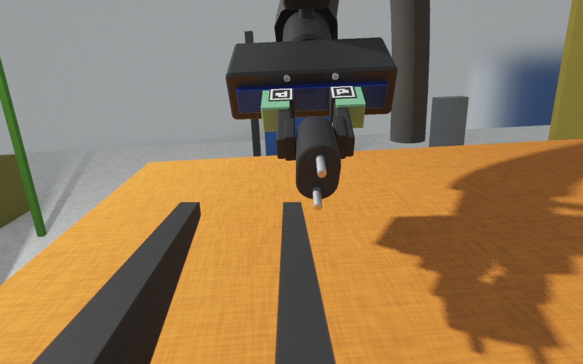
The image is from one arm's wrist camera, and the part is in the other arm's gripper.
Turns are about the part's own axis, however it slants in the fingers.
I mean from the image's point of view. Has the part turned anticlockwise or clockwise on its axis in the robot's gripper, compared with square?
Clockwise
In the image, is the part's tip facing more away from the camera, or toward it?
Toward
